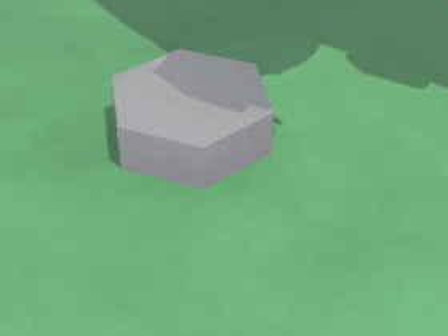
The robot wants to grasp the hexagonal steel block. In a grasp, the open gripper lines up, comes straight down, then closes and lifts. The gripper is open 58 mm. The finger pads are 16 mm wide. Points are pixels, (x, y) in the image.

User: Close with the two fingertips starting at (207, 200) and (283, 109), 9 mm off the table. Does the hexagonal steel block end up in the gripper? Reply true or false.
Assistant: false
